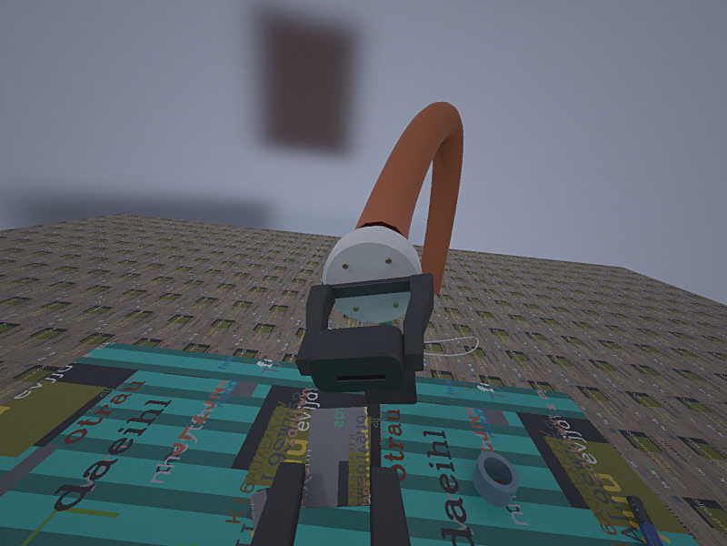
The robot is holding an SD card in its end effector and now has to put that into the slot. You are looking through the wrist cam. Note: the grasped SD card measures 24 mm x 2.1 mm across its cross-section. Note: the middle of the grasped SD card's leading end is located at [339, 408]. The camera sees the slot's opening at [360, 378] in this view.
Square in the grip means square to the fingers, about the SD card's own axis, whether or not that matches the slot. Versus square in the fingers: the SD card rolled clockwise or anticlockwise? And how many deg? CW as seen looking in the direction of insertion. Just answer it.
Anticlockwise, 7°
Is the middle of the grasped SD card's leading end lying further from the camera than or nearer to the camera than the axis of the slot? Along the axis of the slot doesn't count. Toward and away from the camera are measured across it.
Nearer
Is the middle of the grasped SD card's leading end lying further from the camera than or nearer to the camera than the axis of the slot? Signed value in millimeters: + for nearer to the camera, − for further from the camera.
4.3
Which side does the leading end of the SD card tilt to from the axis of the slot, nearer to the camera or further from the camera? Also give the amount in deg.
Nearer, 15°
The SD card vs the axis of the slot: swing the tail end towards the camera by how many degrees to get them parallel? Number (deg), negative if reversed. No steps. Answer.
15
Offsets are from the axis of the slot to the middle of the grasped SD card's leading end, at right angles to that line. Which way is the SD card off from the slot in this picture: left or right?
left
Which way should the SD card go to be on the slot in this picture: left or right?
right
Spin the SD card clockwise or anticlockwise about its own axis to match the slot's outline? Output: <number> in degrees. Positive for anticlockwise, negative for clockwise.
10
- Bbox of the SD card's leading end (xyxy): [311, 406, 367, 410]
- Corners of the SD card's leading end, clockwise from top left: [311, 408], [367, 406], [367, 408], [312, 410]
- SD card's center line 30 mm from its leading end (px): [336, 499]
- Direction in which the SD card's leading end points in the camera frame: [-0.03, -0.71, 0.71]
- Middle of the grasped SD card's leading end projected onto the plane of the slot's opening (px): [347, 369]
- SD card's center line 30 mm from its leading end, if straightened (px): [322, 491]
